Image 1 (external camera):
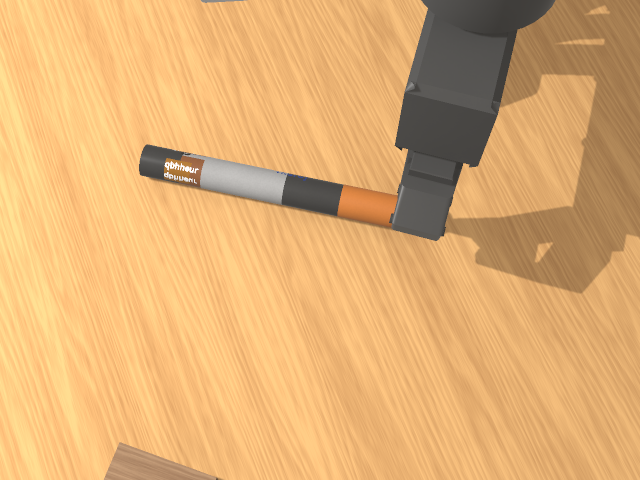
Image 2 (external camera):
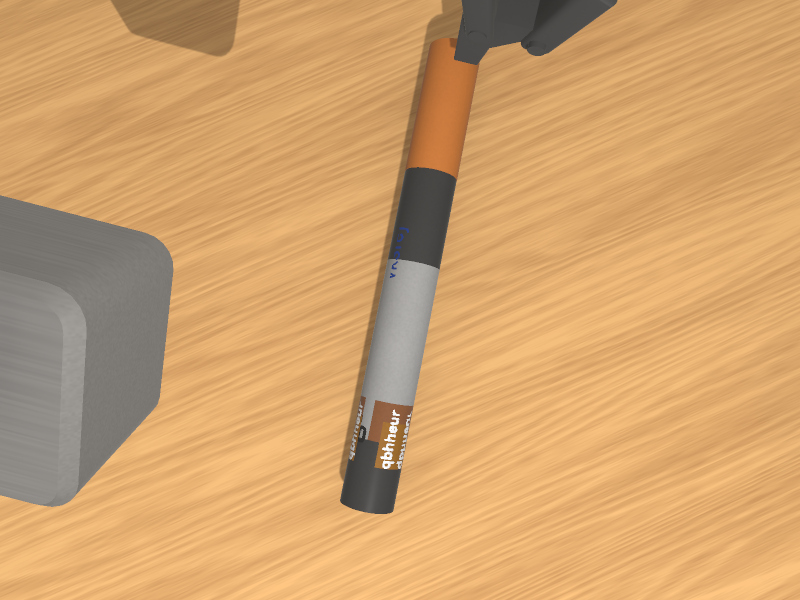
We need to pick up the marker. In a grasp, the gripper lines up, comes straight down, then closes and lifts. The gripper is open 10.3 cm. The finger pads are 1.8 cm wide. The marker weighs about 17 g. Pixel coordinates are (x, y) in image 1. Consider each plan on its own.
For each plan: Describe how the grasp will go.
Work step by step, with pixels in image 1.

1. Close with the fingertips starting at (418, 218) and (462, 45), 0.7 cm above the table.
Way in: a finger hits the marker at (403, 206).
Answer: A finger hits the marker on the way in.

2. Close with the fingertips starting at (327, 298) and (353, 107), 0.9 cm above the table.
Way in: clear.
The fingers overlap it by 0.7 cm from their tips.
Width at the pads: 1.6 cm
Once gripped, the pads press on it about 5° from head-on.
Weight: about 17 g
Center of mass: (281, 188), 3.0 cm horizontally from the middle of where it's gripped
The pads can hold that.
Answer: It's held firmly, and lifts cleanly.
